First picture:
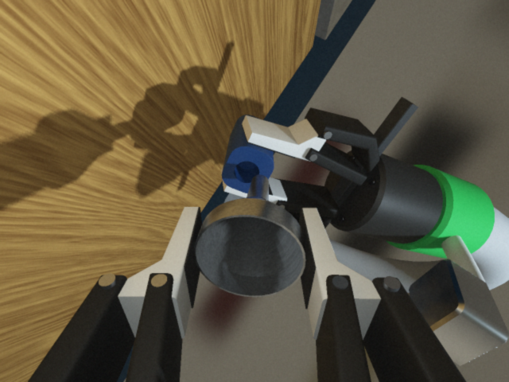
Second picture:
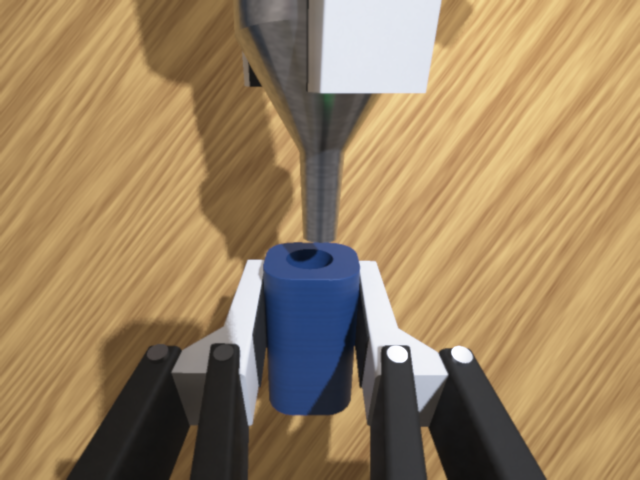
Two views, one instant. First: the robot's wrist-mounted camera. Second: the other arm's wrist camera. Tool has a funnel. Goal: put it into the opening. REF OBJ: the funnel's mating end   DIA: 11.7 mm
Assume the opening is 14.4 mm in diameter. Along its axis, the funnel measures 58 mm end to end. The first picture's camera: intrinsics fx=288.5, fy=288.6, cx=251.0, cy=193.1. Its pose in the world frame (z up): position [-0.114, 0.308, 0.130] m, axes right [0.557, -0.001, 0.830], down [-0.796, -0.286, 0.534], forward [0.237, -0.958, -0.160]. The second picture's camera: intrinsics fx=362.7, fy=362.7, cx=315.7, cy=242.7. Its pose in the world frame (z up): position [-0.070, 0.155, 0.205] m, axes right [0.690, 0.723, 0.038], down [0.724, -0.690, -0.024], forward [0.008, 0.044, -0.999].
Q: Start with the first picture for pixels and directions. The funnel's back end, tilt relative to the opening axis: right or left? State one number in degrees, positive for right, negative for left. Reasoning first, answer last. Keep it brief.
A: Leading end at [260, 182]
50 mm back along its center line: [250, 246]
If it were straight, that would be at [260, 250]
The difference has a component of 9.6 px left
At about 2.55 px/mm, that's 9.6 / 2.55 = 3.8 mm
Its back end leans asin(3.8 / 50) = 4° that way, so its leading end points right
Answer: -4
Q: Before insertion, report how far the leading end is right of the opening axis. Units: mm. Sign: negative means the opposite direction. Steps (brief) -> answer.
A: Leading end at [260, 182], opening at [246, 172]
Gap along the axis ≈ 9.7 mm
Pushed straight in, it lands at [260, 173]
Its miss has a component of 13.4 px right
Scale that way ≈ 1.77 px/mm
Offset = 13.4 / 1.77 = 7.6 mm
Answer: 7.6
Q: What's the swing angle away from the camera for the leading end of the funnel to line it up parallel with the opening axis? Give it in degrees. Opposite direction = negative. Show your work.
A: If it were straight, the funnel would be seen about 32° from end-on
It's seen about 30° from end-on
Its back end leans 32 - 30 = 2° closer to the camera, so its leading end points farther from the camera
Answer: -2
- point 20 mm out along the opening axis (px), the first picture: [245, 192]
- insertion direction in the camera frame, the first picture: [0.02, -0.57, 0.82]
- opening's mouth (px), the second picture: [309, 258]
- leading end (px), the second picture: [319, 237]
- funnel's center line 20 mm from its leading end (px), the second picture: [321, 163]
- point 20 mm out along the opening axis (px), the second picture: [310, 194]
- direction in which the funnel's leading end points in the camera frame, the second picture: [-0.02, 0.95, 0.31]
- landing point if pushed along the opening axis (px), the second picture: [319, 269]
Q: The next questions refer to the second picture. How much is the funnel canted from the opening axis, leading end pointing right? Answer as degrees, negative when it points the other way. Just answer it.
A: 0
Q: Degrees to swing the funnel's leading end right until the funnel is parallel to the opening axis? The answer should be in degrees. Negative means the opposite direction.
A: 0
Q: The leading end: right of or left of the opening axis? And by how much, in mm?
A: 2.8 mm right
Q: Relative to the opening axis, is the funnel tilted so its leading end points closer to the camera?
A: yes
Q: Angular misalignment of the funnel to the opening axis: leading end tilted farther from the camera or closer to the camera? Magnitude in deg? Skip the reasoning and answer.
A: 5 degrees closer
